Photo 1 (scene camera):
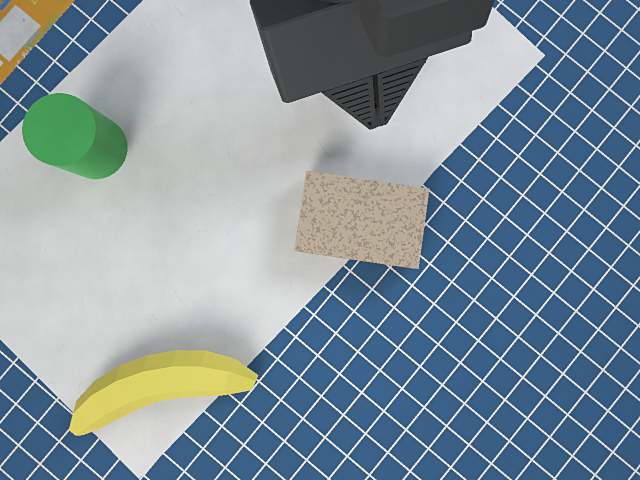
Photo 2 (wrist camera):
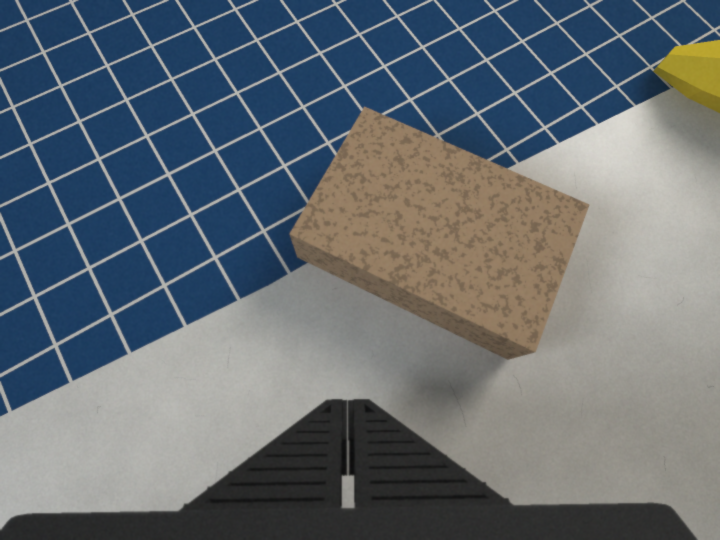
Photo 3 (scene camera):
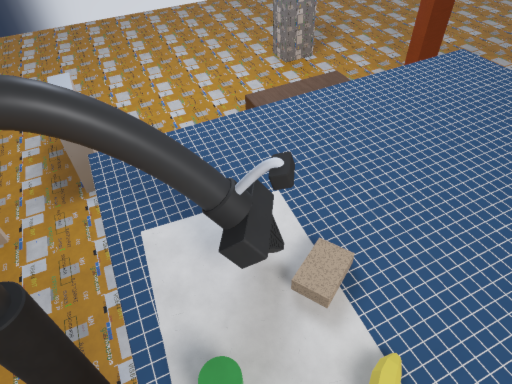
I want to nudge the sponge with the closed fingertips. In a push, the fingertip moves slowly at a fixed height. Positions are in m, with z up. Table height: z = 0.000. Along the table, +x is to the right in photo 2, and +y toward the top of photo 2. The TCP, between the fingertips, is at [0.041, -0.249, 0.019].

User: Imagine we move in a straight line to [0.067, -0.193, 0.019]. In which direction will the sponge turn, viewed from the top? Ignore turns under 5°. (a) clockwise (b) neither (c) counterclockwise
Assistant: b
